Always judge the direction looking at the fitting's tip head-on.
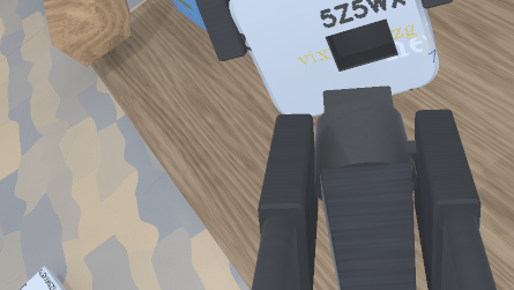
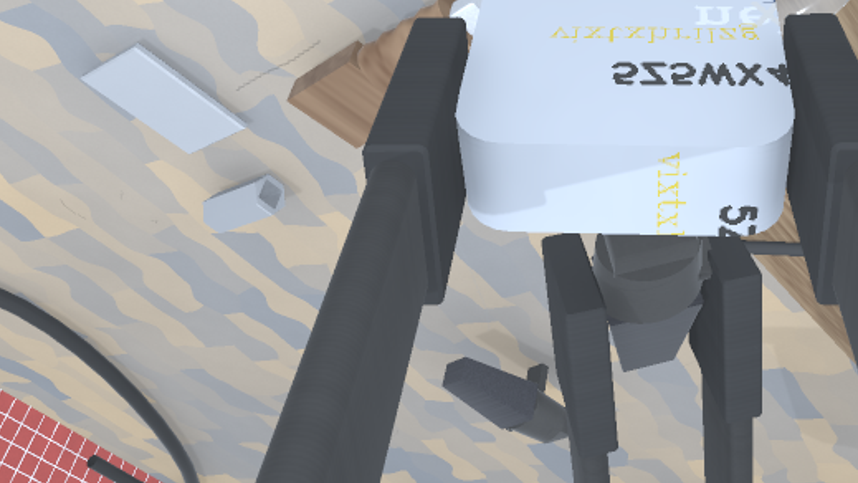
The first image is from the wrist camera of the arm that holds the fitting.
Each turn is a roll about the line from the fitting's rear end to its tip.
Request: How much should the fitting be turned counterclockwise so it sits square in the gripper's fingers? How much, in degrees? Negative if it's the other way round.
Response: 0
